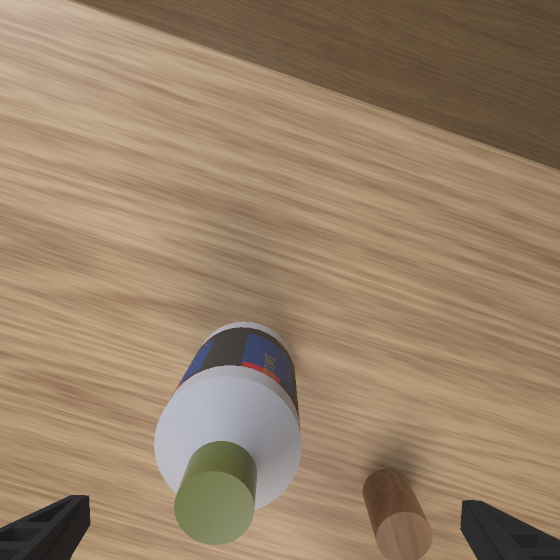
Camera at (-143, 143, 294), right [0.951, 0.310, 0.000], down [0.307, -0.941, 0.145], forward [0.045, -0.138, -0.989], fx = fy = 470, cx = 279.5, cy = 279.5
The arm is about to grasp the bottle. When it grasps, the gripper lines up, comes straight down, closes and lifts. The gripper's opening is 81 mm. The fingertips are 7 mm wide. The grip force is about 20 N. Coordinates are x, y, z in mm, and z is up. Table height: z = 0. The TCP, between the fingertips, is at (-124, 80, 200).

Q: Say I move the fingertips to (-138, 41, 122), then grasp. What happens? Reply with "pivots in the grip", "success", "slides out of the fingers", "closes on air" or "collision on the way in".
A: success

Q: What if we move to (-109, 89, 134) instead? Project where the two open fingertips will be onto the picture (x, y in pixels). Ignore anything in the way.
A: (209, 384) and (436, 387)

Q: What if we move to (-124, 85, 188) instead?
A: (115, 460) and (449, 464)
